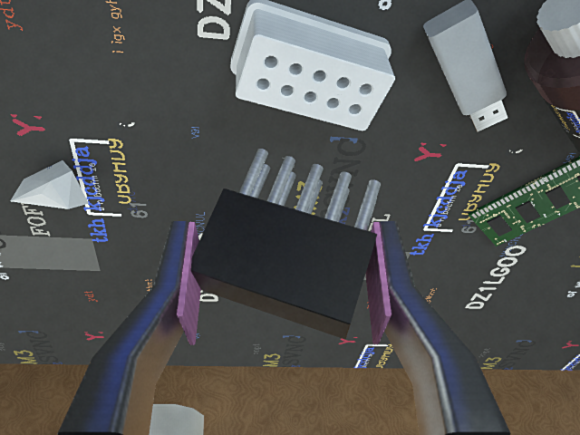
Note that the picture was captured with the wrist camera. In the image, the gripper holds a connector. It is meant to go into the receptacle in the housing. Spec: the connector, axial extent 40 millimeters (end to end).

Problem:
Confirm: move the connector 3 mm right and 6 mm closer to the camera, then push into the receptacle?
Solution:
No. Swing the connector's back end 25° right and 15° closer to the camera, pivoting on its leading end. Twist it 19° clockwise, as seen from its back end. Then make that move, and push it straight in.
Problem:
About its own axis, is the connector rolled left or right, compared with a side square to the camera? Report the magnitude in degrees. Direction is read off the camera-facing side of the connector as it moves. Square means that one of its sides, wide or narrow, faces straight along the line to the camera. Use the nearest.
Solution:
Left, 9°
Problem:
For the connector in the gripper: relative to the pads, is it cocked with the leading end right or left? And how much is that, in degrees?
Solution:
Right, 20°
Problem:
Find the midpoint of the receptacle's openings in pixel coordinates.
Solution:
[315, 87]
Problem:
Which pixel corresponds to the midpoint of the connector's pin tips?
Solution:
[317, 174]
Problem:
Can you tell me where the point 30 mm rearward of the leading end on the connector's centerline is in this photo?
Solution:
[281, 271]
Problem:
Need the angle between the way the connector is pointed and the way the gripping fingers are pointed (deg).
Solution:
22°
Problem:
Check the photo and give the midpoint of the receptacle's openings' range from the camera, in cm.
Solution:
16.2 cm
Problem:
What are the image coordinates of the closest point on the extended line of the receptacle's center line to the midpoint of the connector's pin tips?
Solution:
[326, 157]
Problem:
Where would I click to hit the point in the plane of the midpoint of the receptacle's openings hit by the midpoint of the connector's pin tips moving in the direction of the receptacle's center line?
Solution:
[307, 104]
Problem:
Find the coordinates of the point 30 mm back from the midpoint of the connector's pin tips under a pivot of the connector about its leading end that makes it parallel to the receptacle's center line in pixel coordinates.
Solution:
[329, 259]
